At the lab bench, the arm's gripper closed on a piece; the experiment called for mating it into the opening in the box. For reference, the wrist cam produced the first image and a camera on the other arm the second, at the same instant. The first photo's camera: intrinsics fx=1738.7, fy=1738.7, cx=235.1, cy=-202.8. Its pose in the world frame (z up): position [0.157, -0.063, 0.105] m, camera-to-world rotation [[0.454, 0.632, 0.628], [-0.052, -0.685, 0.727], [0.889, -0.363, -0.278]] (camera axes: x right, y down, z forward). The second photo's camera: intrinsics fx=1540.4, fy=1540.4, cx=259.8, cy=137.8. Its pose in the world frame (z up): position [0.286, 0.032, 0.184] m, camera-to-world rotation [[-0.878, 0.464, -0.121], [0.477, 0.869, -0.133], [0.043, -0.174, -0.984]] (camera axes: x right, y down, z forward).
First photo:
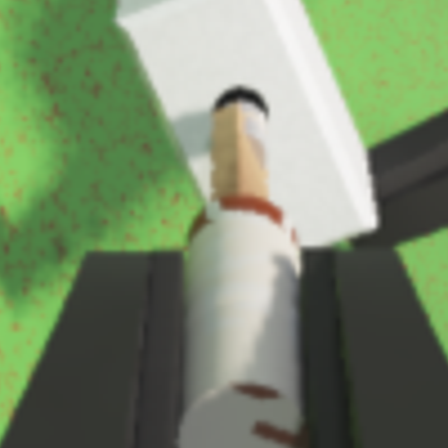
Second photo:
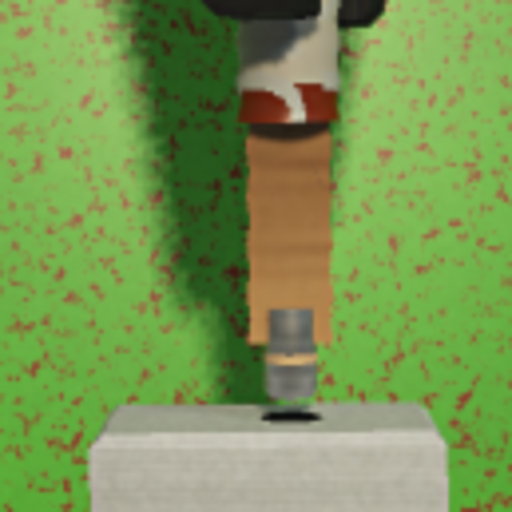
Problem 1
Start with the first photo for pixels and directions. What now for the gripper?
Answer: It's lined up and straight, so guide it straight in.
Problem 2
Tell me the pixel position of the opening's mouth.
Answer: [240, 112]
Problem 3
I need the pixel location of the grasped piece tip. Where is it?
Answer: [240, 120]
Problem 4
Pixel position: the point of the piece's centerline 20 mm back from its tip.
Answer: [241, 223]
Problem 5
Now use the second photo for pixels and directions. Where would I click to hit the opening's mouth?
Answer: [291, 417]
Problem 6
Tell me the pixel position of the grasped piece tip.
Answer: [291, 396]
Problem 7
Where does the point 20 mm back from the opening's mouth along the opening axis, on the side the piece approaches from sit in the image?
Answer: [289, 186]
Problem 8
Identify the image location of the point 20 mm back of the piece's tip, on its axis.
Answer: [289, 165]
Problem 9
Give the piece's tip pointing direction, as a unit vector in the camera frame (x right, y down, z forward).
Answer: [0.01, 1.00, 0.01]
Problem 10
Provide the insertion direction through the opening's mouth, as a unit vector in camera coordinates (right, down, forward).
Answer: [0.01, 1.00, 0.01]
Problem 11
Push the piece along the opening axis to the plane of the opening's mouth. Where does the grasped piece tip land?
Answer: [291, 417]
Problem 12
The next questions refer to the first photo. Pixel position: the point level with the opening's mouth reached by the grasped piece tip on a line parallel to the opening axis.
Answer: [240, 112]
